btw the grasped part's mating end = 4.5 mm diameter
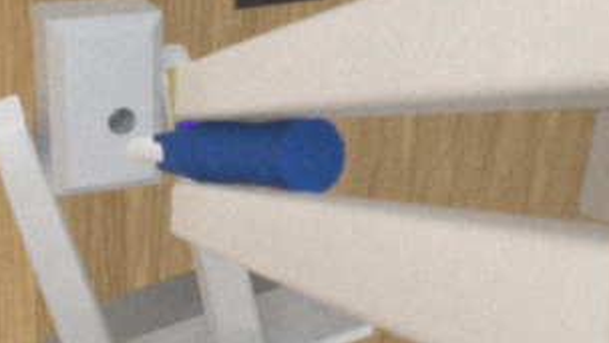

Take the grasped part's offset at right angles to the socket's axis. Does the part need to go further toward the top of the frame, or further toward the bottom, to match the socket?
Further toward the top
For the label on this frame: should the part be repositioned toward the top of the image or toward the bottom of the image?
Top
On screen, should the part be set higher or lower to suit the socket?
higher
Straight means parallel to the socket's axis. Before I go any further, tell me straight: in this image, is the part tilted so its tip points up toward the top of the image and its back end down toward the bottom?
No
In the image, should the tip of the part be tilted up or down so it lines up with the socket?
up
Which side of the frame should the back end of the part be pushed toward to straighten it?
Left
